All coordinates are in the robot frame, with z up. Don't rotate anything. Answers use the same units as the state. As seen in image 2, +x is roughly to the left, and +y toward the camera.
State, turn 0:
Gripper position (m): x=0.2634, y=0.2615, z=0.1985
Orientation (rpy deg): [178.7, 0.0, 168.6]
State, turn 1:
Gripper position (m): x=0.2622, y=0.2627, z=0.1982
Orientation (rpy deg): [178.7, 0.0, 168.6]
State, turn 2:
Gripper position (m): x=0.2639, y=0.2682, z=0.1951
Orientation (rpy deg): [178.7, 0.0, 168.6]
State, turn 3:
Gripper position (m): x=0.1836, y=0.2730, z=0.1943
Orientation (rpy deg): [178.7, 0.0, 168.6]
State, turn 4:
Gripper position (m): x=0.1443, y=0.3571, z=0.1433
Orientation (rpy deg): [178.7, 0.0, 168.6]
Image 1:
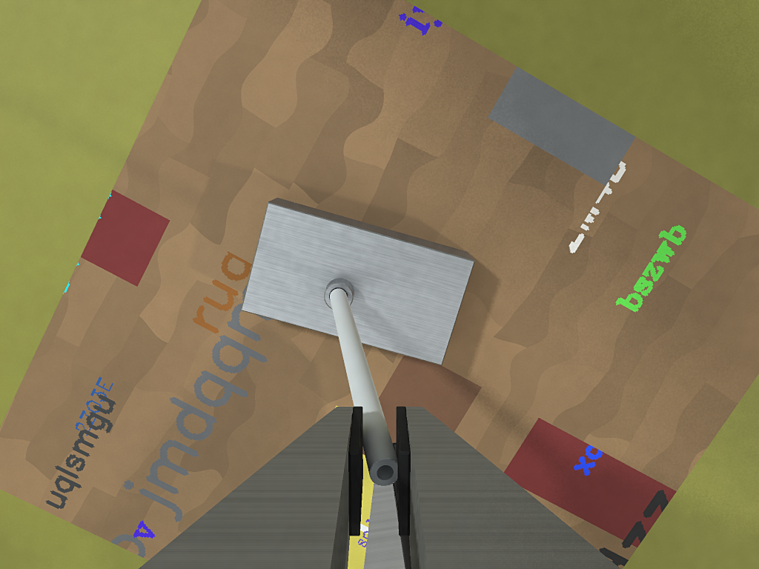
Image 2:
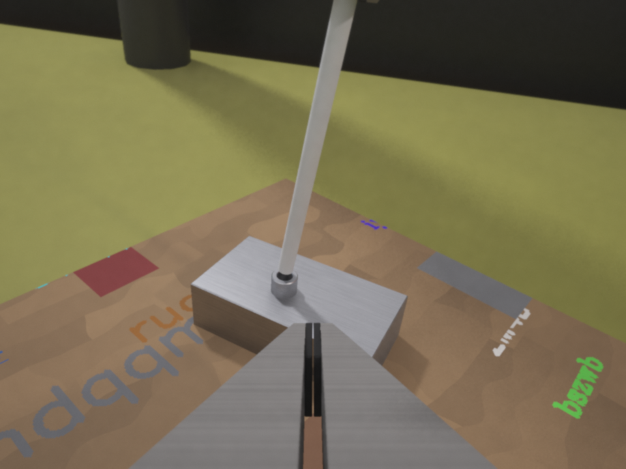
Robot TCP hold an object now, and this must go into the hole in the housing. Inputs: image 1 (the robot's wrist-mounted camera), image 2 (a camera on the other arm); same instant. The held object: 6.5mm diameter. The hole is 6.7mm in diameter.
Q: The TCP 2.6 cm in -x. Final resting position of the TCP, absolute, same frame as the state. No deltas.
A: x=0.1183, y=0.3571, z=0.1433
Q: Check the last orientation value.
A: [178.7, 0.0, 168.6]
